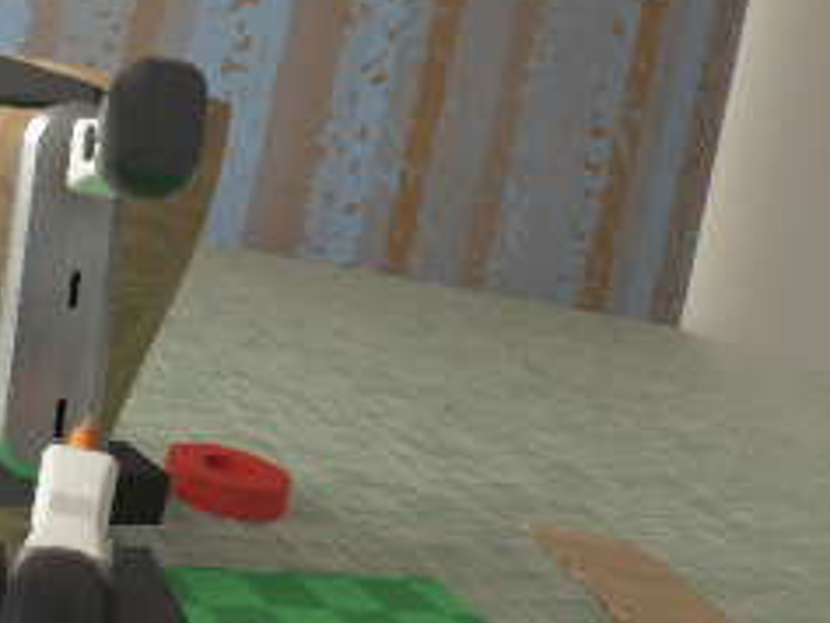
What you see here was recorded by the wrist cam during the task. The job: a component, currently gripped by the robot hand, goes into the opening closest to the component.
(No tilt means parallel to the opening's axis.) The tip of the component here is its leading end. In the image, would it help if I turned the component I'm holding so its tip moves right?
No
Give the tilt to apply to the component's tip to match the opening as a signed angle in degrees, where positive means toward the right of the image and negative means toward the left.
-11°
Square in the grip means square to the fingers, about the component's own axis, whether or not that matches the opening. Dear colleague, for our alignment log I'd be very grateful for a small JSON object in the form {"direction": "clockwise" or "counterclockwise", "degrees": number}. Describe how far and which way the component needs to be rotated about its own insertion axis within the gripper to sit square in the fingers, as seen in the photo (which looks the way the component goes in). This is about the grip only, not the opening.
{"direction": "counterclockwise", "degrees": 11}
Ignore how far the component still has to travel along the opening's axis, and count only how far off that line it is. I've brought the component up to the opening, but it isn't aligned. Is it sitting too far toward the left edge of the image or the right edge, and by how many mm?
The right edge, 2 mm
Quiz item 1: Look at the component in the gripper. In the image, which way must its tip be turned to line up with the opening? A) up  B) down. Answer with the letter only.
B
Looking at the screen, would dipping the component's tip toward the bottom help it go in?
Yes
